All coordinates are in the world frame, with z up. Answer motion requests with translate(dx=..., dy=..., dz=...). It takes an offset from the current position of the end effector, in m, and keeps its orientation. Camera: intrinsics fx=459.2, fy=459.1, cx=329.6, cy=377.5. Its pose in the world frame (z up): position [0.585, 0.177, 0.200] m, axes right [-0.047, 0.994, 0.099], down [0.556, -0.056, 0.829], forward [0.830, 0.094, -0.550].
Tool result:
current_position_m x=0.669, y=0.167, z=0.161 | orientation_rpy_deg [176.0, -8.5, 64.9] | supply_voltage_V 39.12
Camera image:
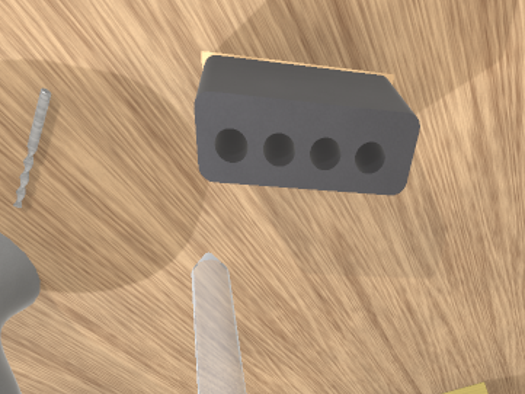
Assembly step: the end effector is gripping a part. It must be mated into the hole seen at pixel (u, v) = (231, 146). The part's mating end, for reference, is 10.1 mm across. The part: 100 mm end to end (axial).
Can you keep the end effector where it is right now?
translate(dx=0.000, dy=0.000, dz=0.000)
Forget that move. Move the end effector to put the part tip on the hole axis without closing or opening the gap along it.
translate(dx=-0.014, dy=0.007, dz=-0.003)
